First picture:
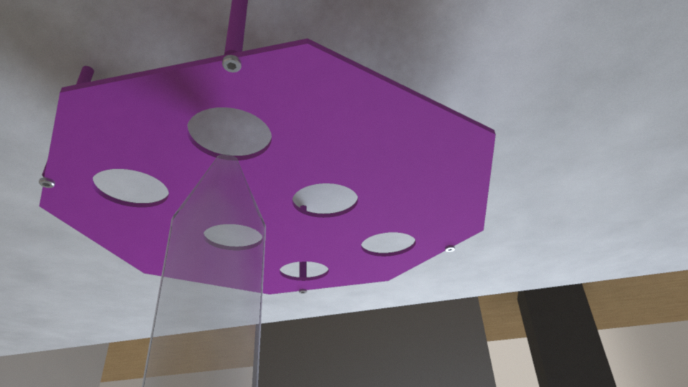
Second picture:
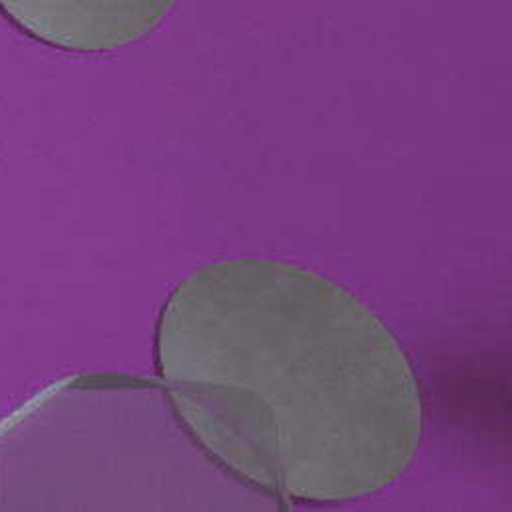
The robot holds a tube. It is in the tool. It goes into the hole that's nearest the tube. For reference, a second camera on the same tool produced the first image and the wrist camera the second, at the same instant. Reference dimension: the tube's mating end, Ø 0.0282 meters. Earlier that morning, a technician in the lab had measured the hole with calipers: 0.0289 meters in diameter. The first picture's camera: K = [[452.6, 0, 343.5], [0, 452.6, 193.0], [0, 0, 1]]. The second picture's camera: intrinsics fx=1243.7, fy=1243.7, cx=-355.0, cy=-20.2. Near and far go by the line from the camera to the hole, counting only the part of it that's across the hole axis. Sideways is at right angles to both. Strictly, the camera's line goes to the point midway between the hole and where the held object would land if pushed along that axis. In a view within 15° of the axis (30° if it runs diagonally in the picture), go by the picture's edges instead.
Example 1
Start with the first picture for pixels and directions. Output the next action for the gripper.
It's lined up and straight, so push it straight in.
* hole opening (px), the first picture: (229,136)
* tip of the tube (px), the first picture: (227,160)
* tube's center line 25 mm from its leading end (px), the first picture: (219,225)
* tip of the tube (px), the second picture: (242,416)
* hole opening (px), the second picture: (276,382)
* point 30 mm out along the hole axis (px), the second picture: (169,492)
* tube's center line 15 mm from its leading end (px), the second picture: (187,473)
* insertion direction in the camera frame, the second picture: [0.71, -0.13, 0.70]
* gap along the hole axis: 10 mm
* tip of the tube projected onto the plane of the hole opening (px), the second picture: (275,382)
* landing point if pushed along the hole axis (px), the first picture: (229,136)
